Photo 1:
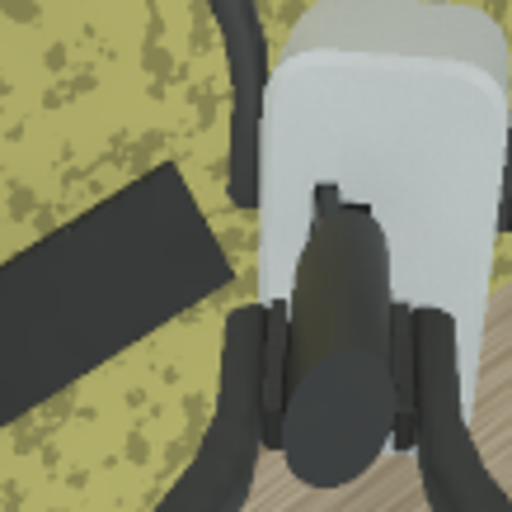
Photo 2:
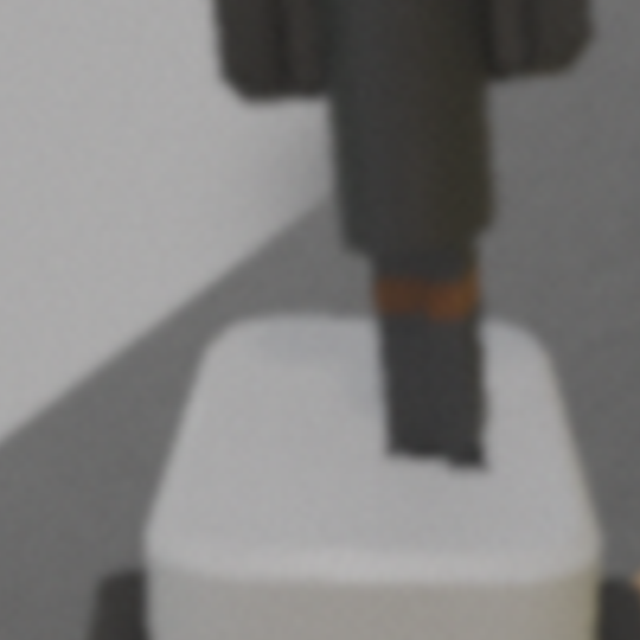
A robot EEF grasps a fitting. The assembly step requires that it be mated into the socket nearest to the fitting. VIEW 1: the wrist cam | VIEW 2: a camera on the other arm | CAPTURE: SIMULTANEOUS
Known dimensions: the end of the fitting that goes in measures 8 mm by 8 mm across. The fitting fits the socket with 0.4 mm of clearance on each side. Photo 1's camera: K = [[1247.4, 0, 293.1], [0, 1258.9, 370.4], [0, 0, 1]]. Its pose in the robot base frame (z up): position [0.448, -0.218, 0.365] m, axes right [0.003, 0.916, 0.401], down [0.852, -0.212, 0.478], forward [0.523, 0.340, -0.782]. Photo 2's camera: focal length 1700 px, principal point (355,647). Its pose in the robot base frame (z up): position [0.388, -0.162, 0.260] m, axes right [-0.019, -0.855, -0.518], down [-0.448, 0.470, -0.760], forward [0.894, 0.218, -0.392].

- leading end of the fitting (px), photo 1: (341,213)
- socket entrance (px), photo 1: (342,211)
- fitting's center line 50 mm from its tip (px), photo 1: (338,417)
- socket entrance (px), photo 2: (435,453)
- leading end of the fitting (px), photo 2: (435,446)
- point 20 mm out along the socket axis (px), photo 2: (443,216)
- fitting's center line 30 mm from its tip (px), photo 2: (406,77)
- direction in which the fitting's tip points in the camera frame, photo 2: [0.09, 0.91, 0.40]
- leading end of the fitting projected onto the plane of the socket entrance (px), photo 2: (435,453)
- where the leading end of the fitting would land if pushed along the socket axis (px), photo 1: (341,211)

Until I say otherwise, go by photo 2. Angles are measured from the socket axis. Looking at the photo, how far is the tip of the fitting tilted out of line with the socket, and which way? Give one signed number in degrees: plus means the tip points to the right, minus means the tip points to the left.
6°

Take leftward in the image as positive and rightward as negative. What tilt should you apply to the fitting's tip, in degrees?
6°

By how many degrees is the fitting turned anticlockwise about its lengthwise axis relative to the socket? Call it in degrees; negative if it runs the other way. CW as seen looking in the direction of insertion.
-13

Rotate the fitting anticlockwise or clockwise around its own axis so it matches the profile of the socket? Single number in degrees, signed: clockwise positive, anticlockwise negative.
-13

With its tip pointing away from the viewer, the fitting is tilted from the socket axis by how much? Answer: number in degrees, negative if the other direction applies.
-2

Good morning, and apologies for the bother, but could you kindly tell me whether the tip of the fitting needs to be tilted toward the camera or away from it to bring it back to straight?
Away
